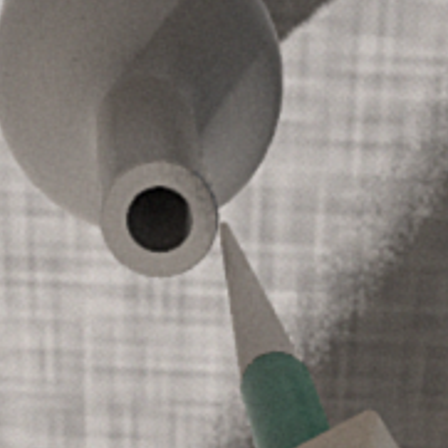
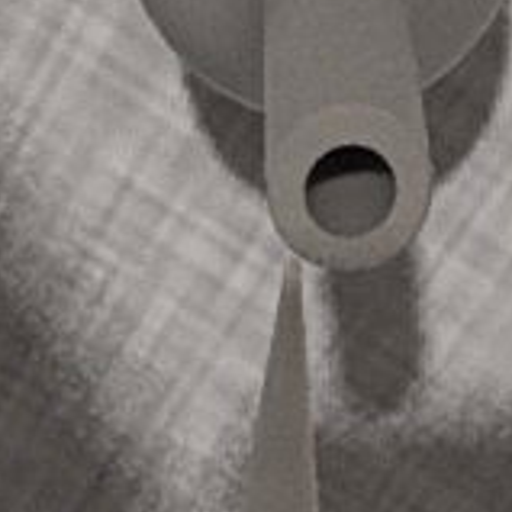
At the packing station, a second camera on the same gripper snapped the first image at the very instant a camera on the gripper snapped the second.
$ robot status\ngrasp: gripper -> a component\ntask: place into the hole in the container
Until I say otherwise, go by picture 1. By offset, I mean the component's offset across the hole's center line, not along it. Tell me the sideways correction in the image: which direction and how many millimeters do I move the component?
Left, 7.7 mm
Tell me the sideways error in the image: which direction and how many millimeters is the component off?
Right, 7.7 mm
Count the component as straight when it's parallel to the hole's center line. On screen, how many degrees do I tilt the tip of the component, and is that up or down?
2°, down
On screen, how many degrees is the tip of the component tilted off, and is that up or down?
2°, up
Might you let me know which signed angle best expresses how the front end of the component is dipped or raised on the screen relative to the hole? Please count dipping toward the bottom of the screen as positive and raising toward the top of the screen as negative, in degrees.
-2°
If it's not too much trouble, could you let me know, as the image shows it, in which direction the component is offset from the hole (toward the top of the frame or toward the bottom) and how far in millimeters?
Toward the bottom of the frame, 1.0 mm
